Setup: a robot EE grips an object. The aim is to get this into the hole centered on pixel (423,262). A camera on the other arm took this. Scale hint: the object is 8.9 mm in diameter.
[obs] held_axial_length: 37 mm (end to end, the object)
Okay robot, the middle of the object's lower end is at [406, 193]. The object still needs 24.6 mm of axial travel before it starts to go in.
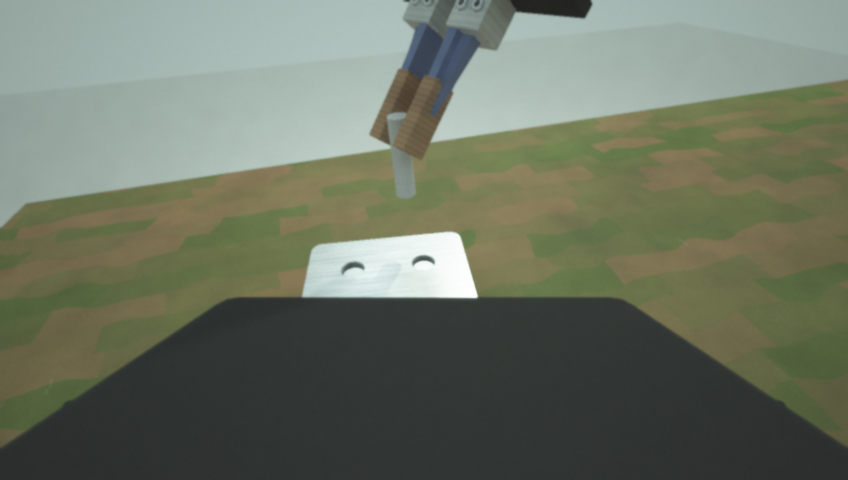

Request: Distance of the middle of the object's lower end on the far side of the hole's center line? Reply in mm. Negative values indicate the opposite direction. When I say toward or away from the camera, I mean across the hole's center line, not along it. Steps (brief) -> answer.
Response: Leading end at [406, 193], hole at [423, 262]
Gap along the axis ≈ 24.6 mm
Pushed straight in, it lands at [409, 235]
Its miss has a component of 27.3 px further from the camera
Scale that way ≈ 1.27 px/mm
Offset = 27.3 / 1.27 = 21.5 mm
So: 21.5
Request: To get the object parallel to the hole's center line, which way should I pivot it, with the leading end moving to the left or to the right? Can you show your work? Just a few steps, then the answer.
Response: Leading end at [406, 193]
30 mm back along its center line: [399, 132]
If it were straight, that would be at [401, 132]
The difference has a component of 1.9 px to the left
At about 2.36 px/mm, that's 1.9 / 2.36 = 0.8 mm
Its tail end leans asin(0.8 / 30) = 2° that way, so its leading end points to the right
So: Left
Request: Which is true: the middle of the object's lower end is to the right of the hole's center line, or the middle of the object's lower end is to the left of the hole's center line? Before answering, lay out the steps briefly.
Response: Leading end at [406, 193], hole at [423, 262]
Gap along the axis ≈ 24.6 mm
Pushed straight in, it lands at [409, 235]
Its miss has a component of 11.8 px to the left
Scale that way ≈ 2.06 px/mm
Offset = 11.8 / 2.06 = 5.7 mm
So: Left
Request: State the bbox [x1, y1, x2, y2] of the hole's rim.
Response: [412, 255, 434, 269]
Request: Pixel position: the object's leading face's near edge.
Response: [406, 198]
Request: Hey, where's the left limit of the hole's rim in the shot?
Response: [412, 262]
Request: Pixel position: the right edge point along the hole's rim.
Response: [434, 261]
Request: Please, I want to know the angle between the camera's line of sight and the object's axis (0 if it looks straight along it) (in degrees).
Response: 60 deg
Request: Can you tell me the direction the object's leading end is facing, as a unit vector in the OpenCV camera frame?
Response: [0.07, 0.80, 0.59]
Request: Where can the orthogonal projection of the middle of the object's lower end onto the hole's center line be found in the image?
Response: [420, 218]
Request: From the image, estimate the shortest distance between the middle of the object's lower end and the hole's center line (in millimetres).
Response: 22.2 mm
